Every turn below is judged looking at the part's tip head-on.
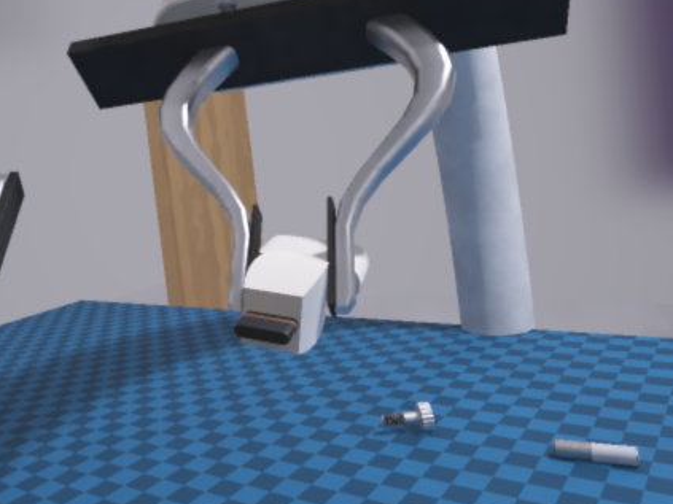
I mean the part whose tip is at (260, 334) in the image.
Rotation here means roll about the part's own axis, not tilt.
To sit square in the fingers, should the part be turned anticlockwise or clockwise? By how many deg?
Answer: Anticlockwise, 12°
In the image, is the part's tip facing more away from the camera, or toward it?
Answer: Toward
